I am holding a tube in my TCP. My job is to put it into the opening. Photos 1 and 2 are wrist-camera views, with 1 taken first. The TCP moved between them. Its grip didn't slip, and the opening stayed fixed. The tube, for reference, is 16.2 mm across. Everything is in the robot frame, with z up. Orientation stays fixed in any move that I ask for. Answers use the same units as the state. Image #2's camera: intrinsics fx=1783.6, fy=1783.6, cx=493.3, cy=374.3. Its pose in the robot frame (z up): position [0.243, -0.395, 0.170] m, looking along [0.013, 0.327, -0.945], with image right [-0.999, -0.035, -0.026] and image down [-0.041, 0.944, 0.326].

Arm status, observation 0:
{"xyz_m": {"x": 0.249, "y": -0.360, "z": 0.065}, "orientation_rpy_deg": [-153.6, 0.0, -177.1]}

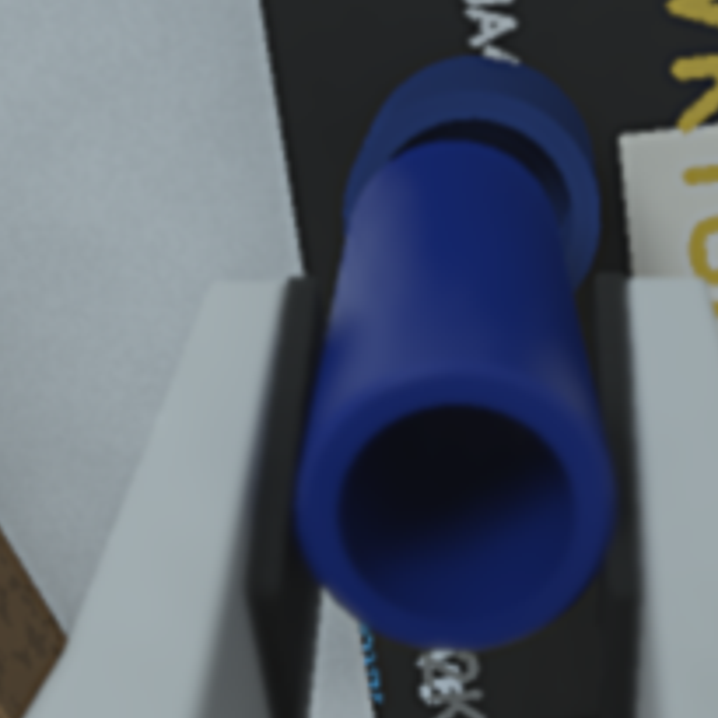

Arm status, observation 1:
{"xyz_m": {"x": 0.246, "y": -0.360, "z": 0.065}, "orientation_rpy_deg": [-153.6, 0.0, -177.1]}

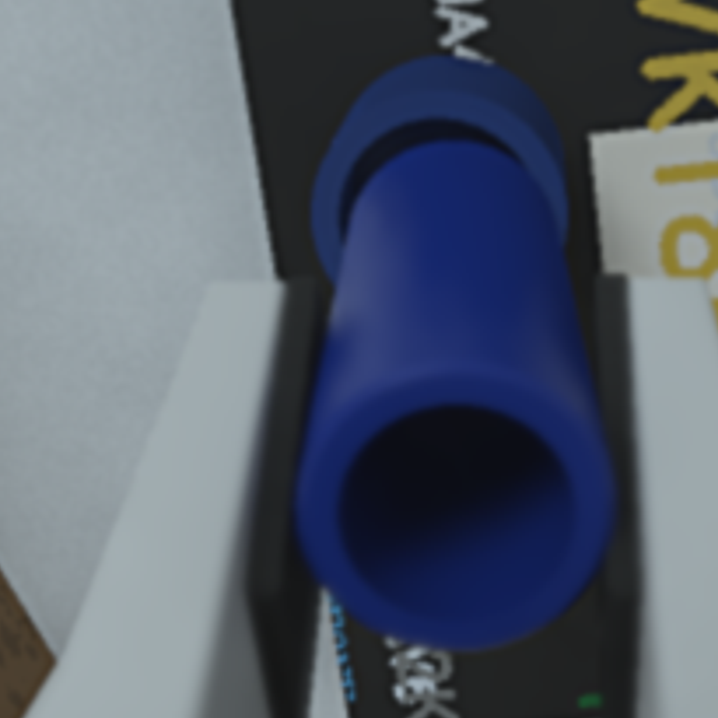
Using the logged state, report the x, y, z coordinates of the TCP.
{"x": 0.246, "y": -0.360, "z": 0.065}

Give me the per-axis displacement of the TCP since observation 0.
{"x": -0.003, "y": 0.000, "z": 0.000}

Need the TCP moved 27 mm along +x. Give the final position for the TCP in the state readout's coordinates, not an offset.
{"x": 0.273, "y": -0.360, "z": 0.065}

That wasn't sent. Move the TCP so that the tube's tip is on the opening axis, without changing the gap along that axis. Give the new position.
{"x": 0.248, "y": -0.359, "z": 0.065}
